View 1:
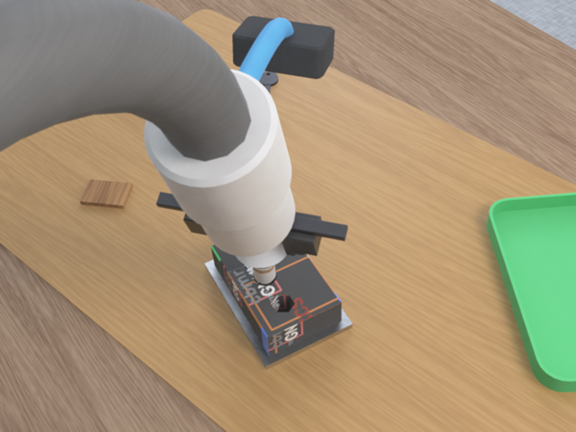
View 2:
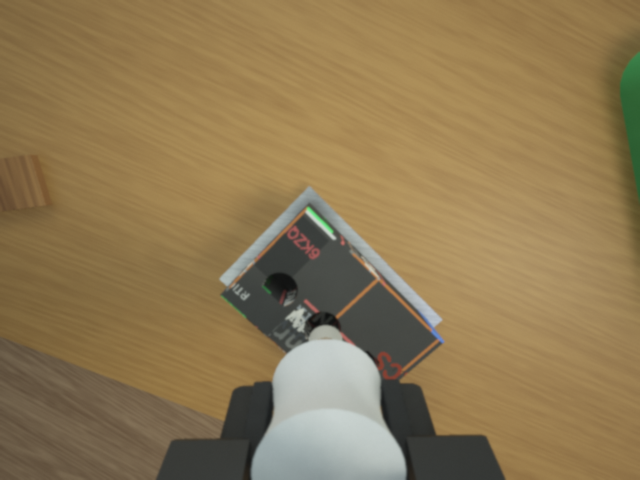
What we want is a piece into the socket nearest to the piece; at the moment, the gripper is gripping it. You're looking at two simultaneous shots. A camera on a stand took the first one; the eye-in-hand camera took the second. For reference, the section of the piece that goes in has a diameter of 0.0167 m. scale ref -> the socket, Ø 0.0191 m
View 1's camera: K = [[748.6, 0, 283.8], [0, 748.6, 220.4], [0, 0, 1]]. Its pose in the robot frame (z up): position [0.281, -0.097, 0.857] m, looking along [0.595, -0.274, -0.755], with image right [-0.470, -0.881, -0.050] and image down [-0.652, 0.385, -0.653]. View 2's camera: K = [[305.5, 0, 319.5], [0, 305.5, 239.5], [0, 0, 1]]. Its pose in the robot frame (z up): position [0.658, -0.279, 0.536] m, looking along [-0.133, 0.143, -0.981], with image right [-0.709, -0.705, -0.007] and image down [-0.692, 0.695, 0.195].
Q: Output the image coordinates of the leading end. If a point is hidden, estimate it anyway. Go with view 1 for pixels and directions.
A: (265, 277)
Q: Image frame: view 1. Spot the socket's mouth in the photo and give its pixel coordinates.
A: (264, 275)
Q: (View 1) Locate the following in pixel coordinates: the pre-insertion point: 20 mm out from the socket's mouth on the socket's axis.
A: (262, 259)
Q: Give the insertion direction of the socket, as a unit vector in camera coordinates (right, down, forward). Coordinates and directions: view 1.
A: [0.05, 0.65, 0.76]
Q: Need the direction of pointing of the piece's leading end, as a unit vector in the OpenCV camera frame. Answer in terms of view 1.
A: [0.05, 0.65, 0.76]
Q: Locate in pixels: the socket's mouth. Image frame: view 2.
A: (322, 328)
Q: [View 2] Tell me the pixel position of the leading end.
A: (325, 336)
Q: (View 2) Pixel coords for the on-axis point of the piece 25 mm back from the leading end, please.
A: (326, 366)
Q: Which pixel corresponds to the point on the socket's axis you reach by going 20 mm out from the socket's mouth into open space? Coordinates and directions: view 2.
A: (322, 350)
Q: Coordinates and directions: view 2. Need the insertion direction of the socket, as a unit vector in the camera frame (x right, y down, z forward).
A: [0.01, -0.19, 0.98]
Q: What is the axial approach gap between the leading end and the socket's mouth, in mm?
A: 2
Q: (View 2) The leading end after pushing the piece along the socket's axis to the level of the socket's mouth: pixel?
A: (325, 334)
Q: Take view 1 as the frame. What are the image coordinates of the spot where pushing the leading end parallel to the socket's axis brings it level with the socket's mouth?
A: (265, 279)
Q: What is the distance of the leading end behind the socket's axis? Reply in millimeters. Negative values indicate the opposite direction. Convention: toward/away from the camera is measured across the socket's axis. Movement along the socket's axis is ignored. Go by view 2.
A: +3
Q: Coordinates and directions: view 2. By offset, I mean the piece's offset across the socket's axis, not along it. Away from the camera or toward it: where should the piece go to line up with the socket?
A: Toward it
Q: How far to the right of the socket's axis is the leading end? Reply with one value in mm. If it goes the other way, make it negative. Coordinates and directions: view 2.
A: +1
